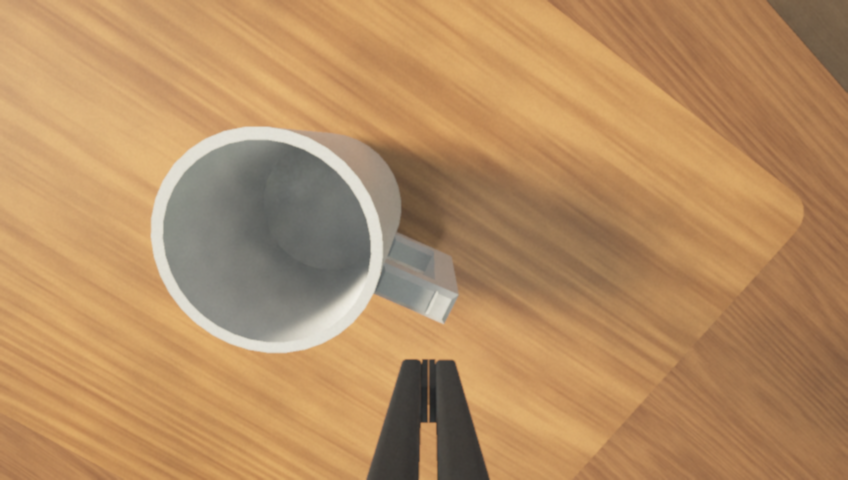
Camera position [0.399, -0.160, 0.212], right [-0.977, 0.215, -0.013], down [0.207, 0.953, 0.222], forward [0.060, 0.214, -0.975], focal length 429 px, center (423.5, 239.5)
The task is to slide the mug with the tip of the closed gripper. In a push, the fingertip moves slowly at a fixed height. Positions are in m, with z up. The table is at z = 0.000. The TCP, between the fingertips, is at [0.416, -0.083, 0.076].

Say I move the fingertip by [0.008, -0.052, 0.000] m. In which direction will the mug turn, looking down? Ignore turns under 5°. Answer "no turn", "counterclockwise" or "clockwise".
counterclockwise

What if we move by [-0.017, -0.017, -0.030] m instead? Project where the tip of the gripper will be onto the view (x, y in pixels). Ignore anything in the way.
[461, 291]

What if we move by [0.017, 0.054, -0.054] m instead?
[419, 420]

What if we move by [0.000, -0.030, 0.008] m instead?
[408, 303]

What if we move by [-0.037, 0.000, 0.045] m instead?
[578, 444]

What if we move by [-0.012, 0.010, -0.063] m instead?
[456, 320]

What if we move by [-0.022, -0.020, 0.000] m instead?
[480, 311]

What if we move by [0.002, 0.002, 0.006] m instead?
[425, 391]
